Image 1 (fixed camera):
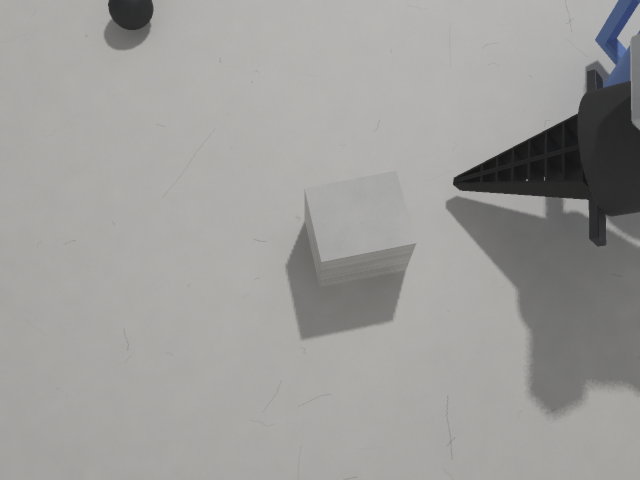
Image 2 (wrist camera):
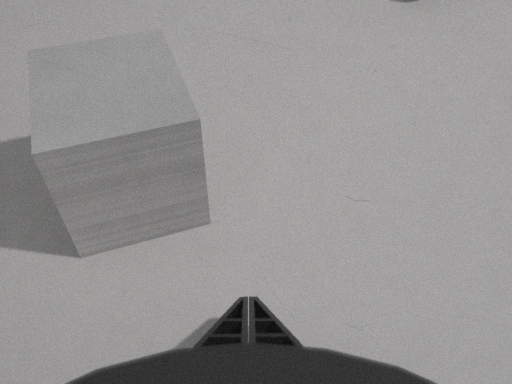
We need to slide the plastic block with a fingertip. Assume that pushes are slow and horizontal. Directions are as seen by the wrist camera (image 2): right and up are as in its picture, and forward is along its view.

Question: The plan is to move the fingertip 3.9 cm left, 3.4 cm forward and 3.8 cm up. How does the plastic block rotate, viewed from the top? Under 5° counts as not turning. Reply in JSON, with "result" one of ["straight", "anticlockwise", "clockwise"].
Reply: {"result": "straight"}
